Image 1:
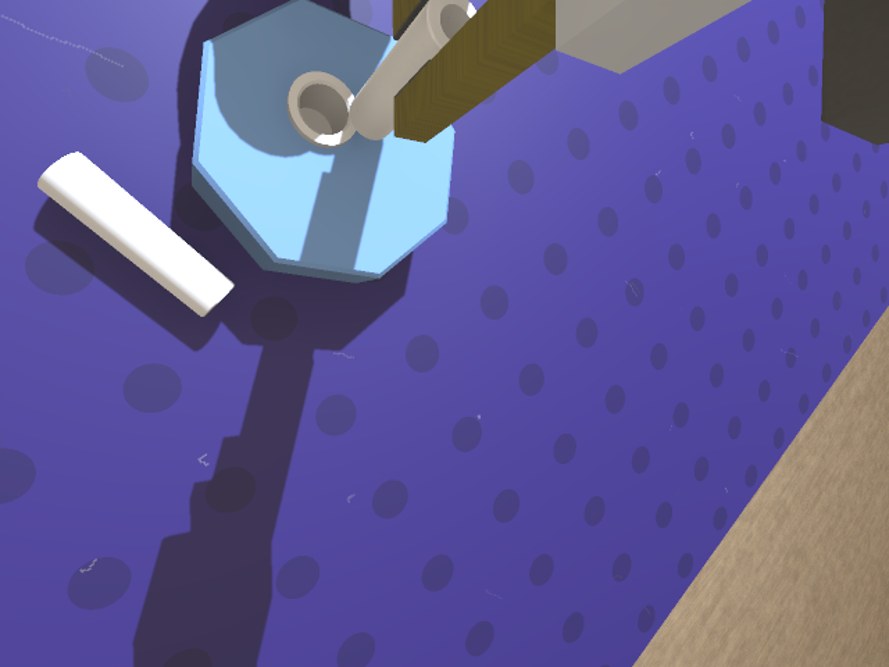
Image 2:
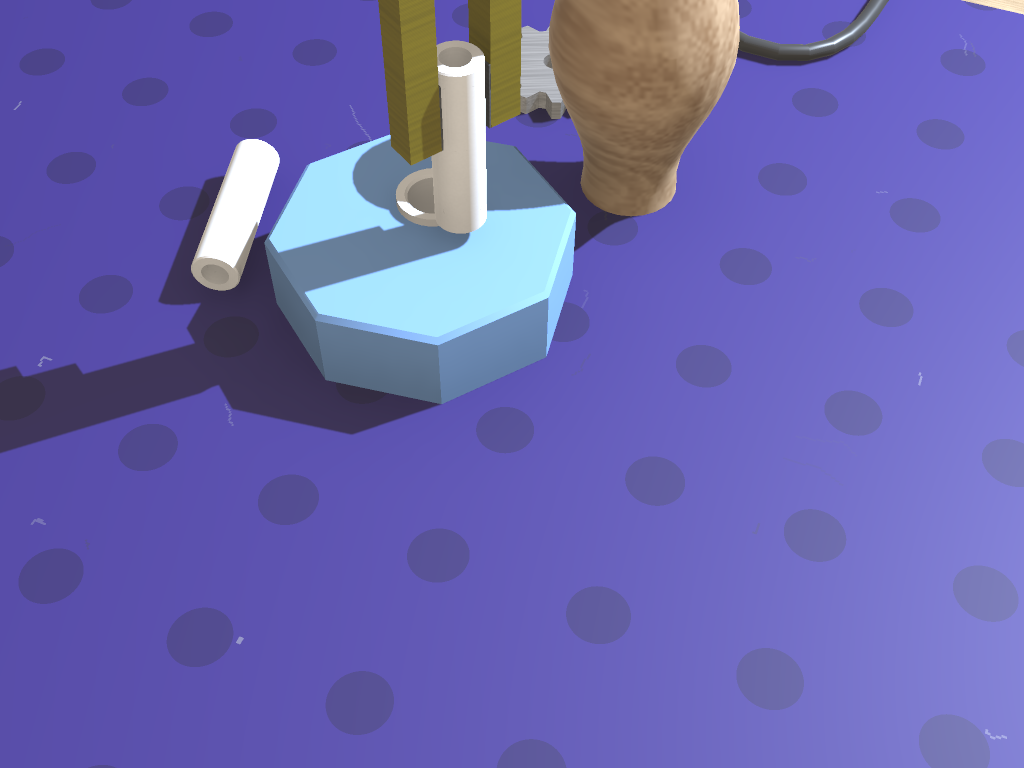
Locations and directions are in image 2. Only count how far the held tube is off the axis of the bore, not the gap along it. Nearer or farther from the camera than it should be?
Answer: nearer
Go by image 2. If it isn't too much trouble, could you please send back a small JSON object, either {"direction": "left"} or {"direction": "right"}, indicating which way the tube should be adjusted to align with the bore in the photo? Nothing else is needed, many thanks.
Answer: {"direction": "left"}
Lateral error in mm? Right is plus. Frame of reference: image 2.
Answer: 8.6 mm
